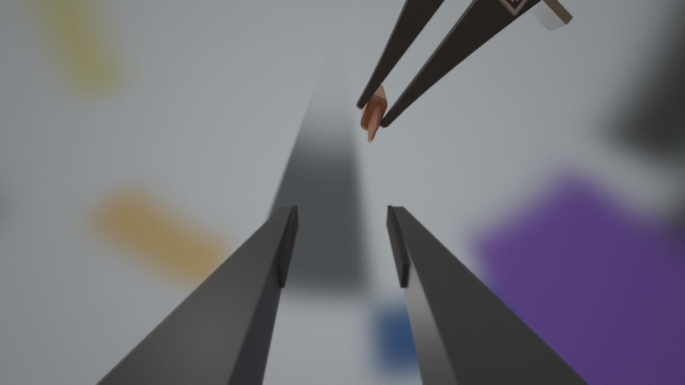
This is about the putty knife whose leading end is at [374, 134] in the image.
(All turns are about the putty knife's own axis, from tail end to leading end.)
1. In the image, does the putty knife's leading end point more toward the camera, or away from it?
Toward
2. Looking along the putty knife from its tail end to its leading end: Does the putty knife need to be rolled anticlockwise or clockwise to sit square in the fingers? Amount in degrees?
19 degrees anticlockwise
